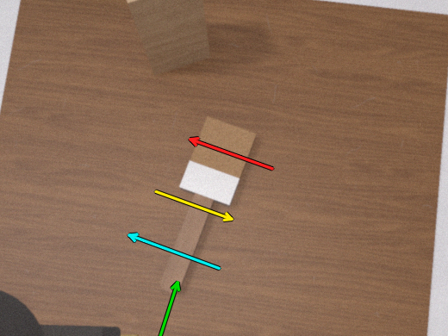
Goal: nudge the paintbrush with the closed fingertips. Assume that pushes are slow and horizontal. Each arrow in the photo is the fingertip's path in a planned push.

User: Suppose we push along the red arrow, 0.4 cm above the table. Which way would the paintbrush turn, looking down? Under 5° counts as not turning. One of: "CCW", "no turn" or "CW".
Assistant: CCW
